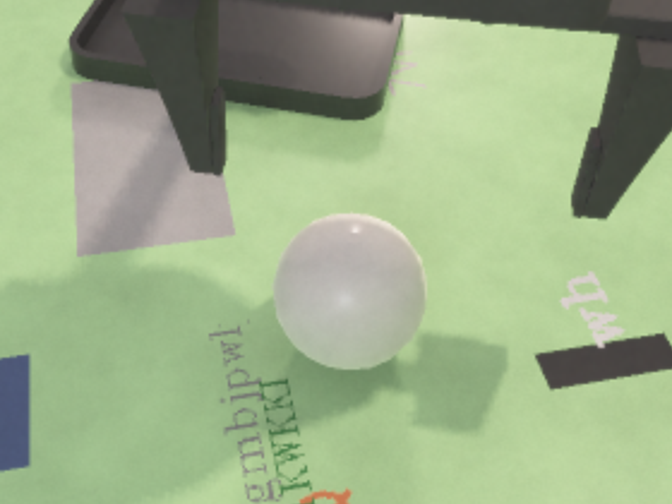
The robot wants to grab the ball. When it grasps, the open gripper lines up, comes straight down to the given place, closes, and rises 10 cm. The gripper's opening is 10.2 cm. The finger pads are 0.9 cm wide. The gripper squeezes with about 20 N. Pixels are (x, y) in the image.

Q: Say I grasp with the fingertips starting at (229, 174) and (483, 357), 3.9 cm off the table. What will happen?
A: It slips out of the fingers as they lift.
